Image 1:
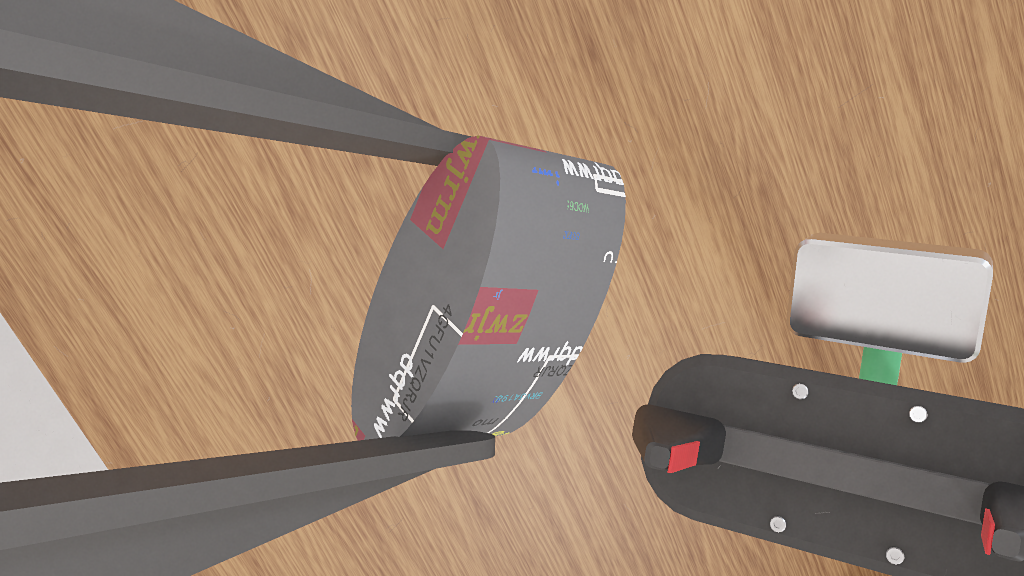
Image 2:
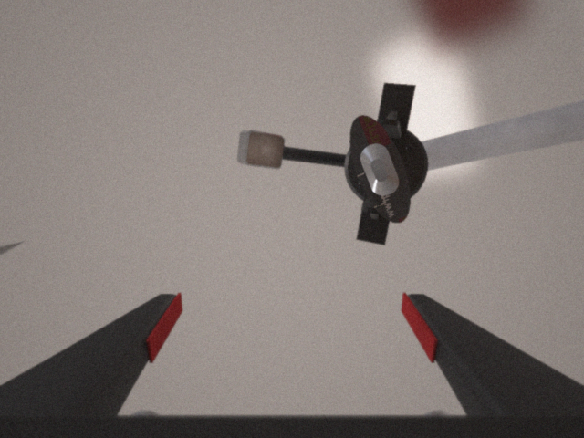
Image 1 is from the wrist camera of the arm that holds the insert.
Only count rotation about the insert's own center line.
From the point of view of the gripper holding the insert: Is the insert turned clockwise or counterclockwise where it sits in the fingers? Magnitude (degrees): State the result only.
clockwise, 31°
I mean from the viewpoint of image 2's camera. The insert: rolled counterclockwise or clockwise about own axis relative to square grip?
counterclockwise
